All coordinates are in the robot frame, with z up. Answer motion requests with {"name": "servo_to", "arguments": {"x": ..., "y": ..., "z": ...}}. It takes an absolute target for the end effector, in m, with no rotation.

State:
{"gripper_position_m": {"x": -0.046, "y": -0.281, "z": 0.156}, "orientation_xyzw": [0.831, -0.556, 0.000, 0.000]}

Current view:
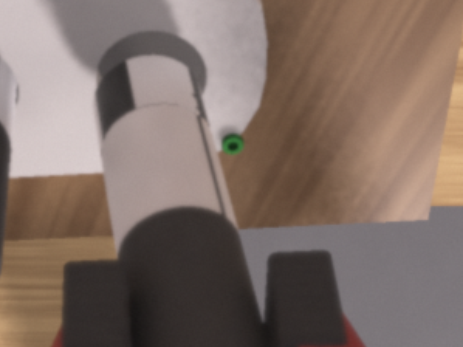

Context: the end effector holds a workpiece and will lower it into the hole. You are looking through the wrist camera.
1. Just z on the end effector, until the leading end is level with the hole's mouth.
{"name": "servo_to", "arguments": {"x": -0.046, "y": -0.281, "z": 0.151}}
